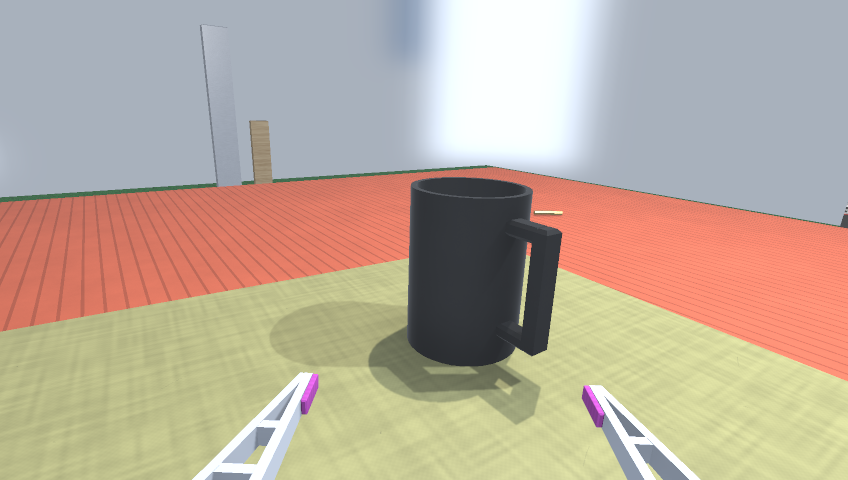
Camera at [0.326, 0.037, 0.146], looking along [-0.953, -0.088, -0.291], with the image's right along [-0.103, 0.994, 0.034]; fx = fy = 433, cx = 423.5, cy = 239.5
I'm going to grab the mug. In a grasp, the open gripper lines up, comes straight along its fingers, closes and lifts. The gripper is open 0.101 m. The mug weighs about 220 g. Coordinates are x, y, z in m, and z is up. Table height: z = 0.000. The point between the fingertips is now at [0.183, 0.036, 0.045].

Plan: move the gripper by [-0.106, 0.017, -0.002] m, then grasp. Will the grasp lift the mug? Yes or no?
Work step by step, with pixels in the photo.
Open fingertips: [402, 282] and [567, 289]
Their height above the table: 0.043 m
Way in: clear.
The fingers overlap it by 0.039 m from their tips.
Width at the pads: 0.075 m
Once gripped, the pads press on it head-on.
Weight: about 220 g
Center of mass: [471, 277]
The pads can hold that.
Answer: Yes

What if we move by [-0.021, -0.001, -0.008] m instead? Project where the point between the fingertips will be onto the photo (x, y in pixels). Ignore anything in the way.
[449, 371]

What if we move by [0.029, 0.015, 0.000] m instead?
[493, 445]
